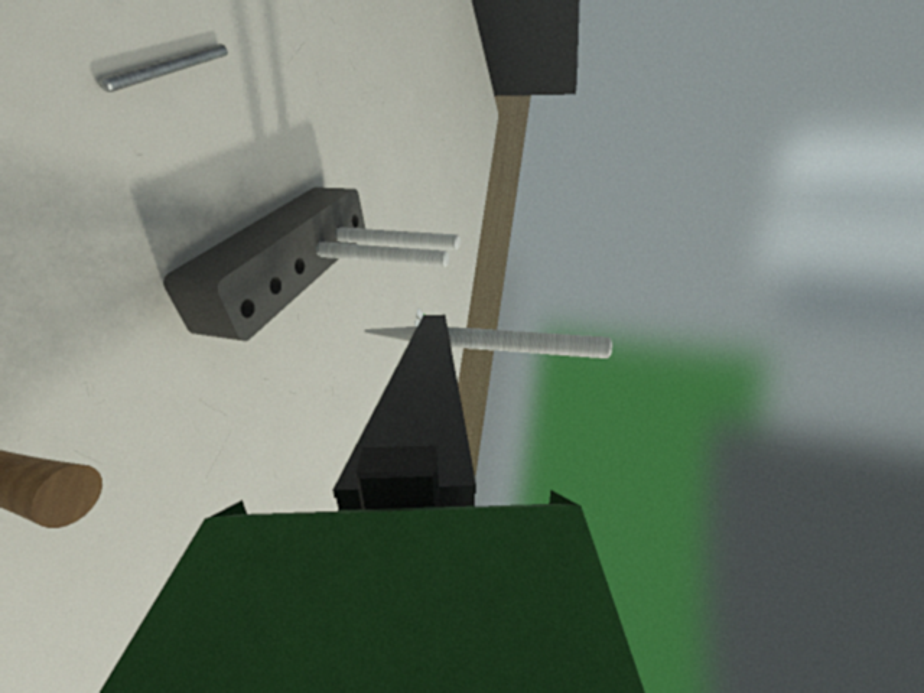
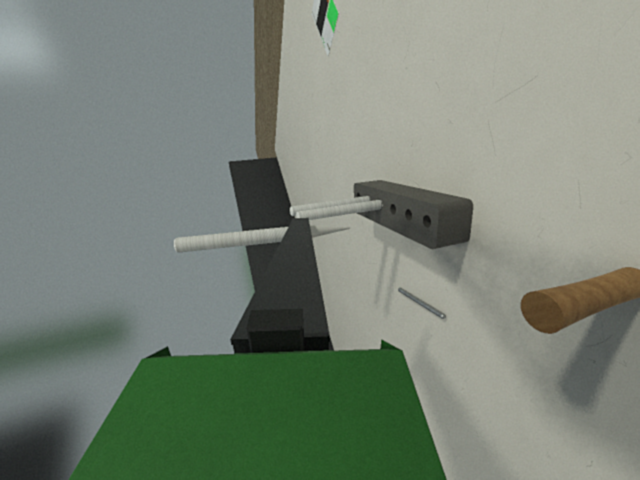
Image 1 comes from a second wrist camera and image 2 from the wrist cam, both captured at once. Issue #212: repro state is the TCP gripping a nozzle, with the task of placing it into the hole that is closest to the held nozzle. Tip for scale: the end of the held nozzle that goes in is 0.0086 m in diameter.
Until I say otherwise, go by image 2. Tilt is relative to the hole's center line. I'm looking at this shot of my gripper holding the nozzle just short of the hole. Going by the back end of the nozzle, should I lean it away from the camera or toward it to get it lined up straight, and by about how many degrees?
Toward the camera, 6°
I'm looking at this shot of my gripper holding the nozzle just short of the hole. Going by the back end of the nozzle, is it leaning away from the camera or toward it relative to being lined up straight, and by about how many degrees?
Away from the camera, 6°
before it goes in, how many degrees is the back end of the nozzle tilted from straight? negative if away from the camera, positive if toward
-6°
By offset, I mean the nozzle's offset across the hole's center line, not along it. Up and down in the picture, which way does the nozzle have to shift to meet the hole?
Down
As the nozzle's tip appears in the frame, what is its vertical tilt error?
Tip tilted down
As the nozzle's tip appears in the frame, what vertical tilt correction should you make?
Tip tilted up
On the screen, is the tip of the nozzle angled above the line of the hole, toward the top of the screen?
No
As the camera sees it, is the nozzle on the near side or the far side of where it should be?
the near side
